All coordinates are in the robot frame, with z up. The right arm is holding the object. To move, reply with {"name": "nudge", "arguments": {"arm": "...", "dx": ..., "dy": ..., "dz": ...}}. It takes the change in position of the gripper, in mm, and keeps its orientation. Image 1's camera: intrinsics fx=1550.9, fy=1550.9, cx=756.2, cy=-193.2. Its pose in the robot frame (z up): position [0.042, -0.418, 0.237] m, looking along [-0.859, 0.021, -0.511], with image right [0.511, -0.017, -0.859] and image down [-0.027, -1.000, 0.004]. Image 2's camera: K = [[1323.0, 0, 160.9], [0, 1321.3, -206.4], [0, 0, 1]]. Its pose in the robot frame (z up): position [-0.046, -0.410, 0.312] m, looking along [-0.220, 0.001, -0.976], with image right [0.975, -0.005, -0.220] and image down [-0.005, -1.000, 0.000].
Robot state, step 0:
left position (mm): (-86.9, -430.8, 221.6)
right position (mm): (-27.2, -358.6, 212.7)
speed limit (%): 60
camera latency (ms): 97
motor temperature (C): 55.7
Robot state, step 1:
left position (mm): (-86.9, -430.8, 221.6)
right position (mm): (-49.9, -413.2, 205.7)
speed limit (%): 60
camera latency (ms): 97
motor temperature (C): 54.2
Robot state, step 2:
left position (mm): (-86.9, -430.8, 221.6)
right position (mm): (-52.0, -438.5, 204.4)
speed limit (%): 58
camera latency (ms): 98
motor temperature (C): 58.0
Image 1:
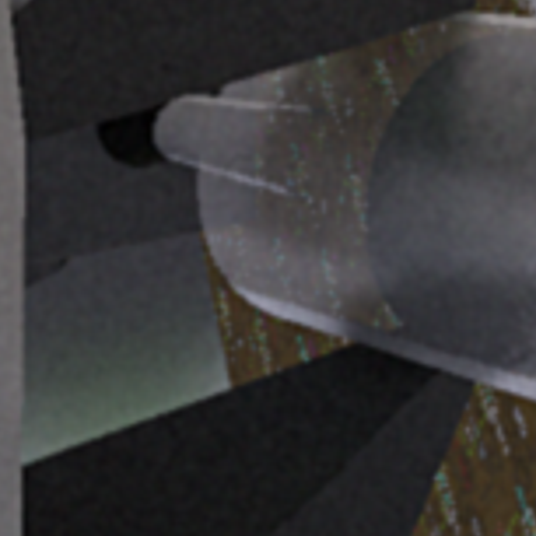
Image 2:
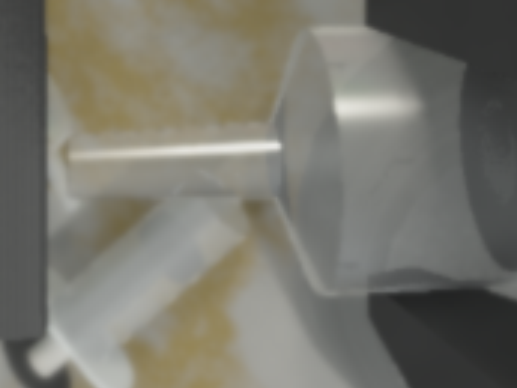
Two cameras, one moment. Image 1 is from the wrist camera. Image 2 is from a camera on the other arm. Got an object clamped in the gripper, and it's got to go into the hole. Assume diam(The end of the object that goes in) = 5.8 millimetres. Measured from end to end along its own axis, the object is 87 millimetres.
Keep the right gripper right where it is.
{"name": "nudge", "arguments": {"arm": "right", "dx": 0.0, "dy": 0.0, "dz": 0.0}}

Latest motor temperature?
58.0 C
